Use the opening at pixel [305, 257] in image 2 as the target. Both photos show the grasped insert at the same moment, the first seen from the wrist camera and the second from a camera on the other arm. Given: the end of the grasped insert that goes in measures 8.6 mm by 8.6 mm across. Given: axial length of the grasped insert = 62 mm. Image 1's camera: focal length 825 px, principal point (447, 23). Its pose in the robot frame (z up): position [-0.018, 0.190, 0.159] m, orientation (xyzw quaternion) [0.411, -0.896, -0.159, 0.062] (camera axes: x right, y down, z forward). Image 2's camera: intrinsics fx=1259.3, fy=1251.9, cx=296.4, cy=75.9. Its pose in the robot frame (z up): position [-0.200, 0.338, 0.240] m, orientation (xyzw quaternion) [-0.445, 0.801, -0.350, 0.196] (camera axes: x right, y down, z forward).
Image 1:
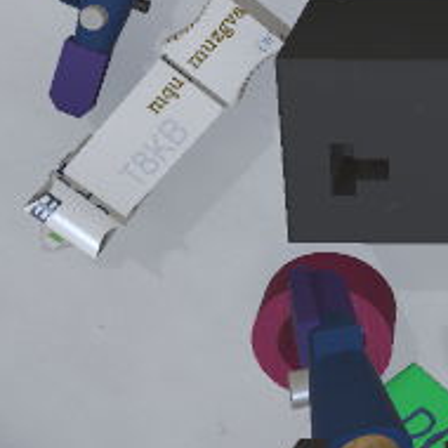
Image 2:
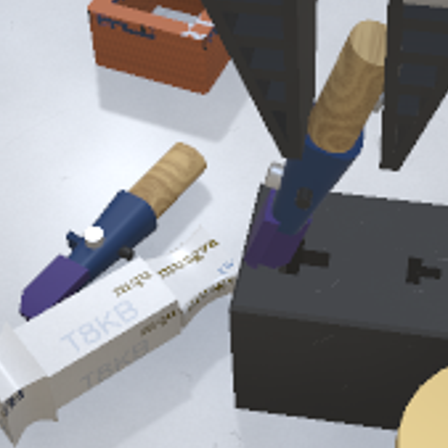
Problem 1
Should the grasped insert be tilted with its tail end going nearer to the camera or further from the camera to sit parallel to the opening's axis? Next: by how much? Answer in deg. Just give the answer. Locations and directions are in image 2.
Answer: Further, 2.2 deg
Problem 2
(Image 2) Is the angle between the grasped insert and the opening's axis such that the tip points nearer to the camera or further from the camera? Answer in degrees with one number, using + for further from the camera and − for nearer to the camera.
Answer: +2.2
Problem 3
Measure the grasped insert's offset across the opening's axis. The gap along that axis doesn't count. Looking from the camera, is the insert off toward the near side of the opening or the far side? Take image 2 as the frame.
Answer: Near side
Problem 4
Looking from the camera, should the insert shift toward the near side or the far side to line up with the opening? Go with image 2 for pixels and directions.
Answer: Far side
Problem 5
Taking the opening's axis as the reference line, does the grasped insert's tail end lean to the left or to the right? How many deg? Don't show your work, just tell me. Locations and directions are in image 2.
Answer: Right, 18.6 deg
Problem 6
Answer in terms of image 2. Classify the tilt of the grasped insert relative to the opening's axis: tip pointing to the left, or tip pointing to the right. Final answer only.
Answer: Left
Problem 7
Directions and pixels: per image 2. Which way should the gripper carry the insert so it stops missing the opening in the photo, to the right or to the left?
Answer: It should carry it to the right.
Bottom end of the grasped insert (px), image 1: (312, 275)
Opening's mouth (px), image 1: (359, 170)
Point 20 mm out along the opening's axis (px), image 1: (343, 238)
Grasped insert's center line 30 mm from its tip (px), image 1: (349, 411)
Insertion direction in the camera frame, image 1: [0.02, -0.34, 0.94]
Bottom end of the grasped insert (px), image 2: (263, 261)
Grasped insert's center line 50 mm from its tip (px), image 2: (352, 90)
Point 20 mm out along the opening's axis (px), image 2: (305, 192)
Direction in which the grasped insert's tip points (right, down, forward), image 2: [-0.32, 0.68, 0.67]
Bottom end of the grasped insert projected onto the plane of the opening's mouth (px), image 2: (264, 300)
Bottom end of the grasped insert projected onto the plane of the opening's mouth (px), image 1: (325, 231)
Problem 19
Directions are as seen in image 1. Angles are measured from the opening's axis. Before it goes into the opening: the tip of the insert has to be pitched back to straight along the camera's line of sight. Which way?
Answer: Toward the lens
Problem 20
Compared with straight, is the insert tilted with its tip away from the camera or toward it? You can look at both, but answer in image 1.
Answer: It's tilted with its tip away from the camera.
